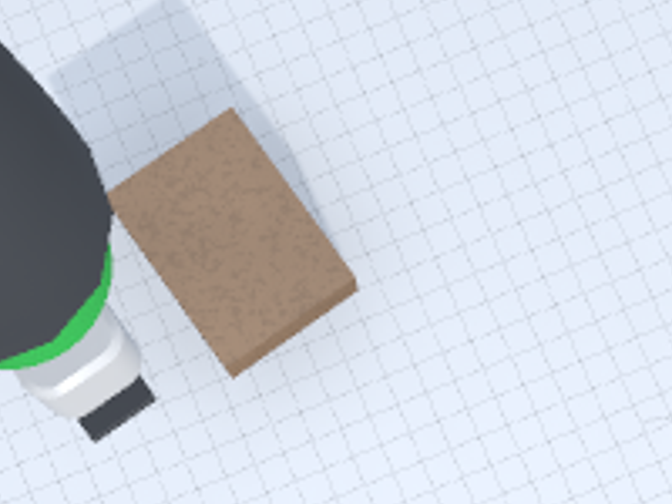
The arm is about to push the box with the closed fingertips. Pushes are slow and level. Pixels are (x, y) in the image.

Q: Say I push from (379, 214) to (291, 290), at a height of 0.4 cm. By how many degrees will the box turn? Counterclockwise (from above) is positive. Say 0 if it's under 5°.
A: -23
